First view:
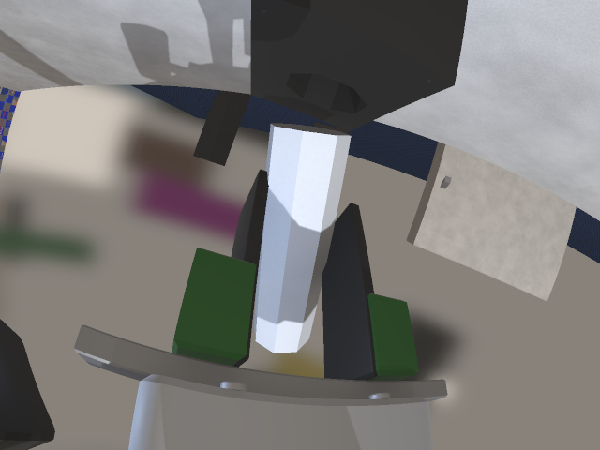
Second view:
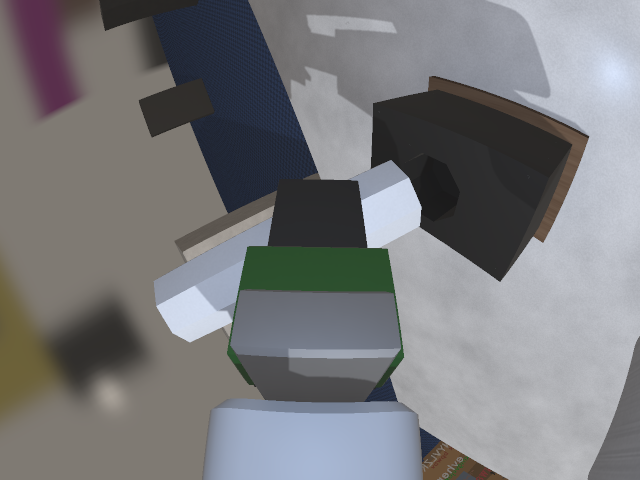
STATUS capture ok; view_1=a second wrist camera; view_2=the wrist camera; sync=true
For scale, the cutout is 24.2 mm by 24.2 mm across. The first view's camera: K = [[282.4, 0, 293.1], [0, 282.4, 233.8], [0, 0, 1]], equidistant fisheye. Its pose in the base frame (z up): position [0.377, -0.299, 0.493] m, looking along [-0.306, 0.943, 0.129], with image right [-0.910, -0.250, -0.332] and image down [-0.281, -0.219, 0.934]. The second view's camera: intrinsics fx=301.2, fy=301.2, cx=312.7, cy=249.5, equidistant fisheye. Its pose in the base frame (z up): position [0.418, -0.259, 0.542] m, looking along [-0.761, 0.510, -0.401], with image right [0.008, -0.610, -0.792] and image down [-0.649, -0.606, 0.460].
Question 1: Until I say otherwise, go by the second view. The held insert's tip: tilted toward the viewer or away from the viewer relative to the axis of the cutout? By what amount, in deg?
21 degrees toward
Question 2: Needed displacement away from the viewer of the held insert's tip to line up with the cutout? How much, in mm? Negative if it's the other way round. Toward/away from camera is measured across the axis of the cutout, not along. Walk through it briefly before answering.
The second view: tip at (400, 193), cutout at (428, 188)
The first view: tip at (310, 128), cutout at (325, 94)
Let g be the gap along the axis, d the offset away from the second view's camera, and s the offset downward in the second view
s ≈ -3.3 mm
In the second view it looks 9.3 mm out along the axis: 0.66 g + 0.75 d + 0.02 s = 9.3
In the first view it looks 11.8 mm out along the axis: 0.93 g + 0.27 d - 0.24 s = 11.8
Solving: g = 11.0 mm, d = 2.8 mm
=> -2.8
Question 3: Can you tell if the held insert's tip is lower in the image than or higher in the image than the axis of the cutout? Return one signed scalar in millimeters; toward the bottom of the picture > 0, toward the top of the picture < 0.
-3.3
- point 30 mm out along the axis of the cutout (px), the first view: (292, 186)
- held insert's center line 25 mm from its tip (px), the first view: (299, 203)
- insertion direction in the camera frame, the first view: [0.33, -0.93, -0.13]
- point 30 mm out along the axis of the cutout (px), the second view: (370, 223)
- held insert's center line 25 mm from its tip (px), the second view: (335, 226)
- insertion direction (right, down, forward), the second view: [0.79, -0.46, 0.40]
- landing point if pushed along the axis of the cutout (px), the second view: (419, 183)
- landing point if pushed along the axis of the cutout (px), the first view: (321, 97)
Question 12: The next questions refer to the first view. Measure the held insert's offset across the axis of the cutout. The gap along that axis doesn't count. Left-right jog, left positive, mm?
-0.7 mm
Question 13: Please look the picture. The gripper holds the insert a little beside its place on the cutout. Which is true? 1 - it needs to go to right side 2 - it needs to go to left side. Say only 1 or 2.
1
